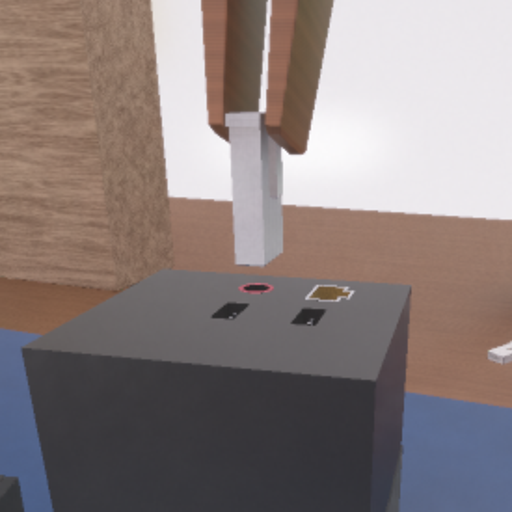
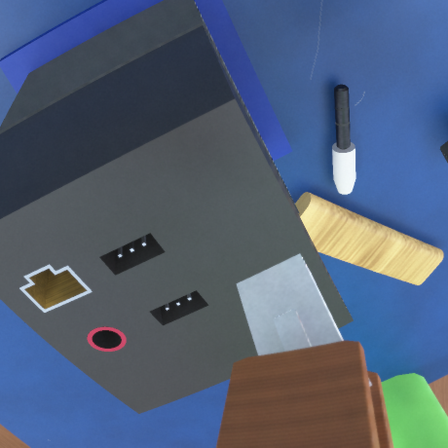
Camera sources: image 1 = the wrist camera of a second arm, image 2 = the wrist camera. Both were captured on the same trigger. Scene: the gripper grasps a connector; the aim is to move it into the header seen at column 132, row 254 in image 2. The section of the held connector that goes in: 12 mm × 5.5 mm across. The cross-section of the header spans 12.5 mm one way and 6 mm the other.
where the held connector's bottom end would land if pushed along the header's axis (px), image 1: [263, 354]
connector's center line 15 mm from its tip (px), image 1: [257, 176]

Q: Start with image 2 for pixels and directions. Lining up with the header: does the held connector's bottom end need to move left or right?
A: left

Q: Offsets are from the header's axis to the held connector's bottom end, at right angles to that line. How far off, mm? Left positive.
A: -25 mm
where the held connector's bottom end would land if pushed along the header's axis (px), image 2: [249, 212]
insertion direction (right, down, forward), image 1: [-0.01, 0.91, 0.42]
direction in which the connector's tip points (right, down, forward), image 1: [-0.01, 0.91, 0.42]
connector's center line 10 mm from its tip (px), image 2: [290, 319]
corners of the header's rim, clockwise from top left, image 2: [99, 257], [150, 232], [165, 252], [115, 275]
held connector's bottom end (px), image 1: [260, 259]
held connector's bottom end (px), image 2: [273, 277]

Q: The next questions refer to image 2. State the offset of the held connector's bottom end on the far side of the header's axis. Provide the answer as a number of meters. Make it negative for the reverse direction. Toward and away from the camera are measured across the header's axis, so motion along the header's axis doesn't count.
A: -0.006
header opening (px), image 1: [309, 316]
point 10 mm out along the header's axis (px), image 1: [308, 274]

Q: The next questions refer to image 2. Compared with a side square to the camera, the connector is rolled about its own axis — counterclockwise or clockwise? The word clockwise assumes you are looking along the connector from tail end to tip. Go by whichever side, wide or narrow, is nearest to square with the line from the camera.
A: counterclockwise
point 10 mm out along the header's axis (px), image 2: [133, 288]
